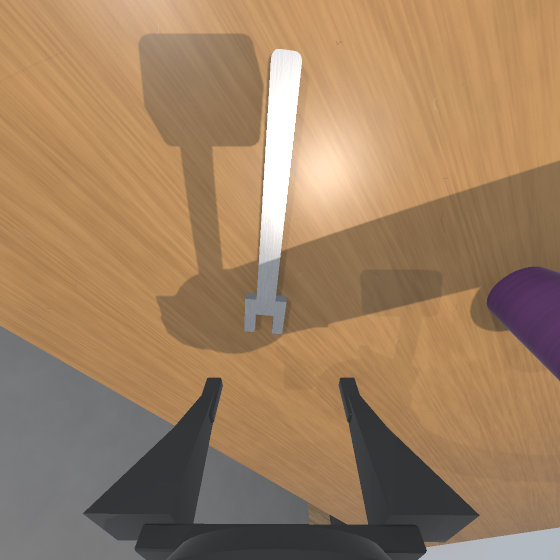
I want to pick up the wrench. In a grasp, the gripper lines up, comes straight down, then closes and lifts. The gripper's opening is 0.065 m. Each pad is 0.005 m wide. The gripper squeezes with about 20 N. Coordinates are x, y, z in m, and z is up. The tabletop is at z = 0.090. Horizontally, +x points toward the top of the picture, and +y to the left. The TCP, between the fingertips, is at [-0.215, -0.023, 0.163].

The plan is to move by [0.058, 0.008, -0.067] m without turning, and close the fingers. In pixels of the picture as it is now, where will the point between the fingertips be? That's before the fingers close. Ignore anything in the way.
[269, 240]

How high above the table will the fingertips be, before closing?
0.005 m

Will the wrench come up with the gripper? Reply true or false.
true
